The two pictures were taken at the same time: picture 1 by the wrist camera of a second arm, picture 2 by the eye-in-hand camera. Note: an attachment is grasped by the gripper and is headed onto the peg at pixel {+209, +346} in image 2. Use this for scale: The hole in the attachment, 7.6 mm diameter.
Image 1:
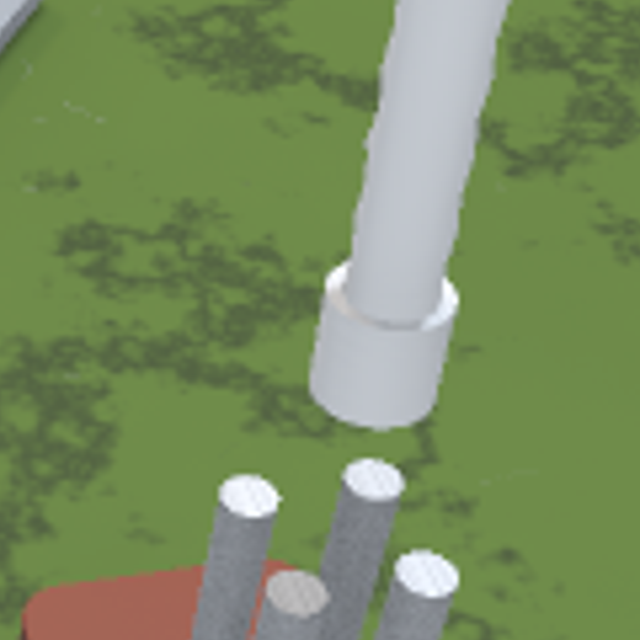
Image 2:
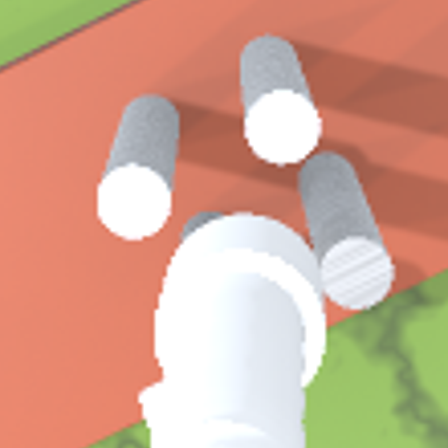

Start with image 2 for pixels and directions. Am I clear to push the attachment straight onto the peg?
Not yet. Tilt the attachment's tail end 2 deg to the right and 2 deg toward the top of the picture, pivoting on its leading end. Shift the attachment 3.3 mm to the left and 10.7 mm toward the bottom of the picture. Then push it straight on.
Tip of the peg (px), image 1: (249, 496)
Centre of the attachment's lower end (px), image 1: (371, 390)
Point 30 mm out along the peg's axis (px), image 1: (289, 311)
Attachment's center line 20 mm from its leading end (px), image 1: (400, 247)
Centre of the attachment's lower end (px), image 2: (244, 291)
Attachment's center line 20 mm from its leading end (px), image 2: (237, 354)
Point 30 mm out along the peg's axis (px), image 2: (208, 430)
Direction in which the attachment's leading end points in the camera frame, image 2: [-0.01, -0.19, 0.98]
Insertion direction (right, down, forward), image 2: [-0.05, -0.16, 0.99]
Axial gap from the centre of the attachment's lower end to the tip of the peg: 23.3 mm
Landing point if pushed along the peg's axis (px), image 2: (241, 240)
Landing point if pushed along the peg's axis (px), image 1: (334, 531)
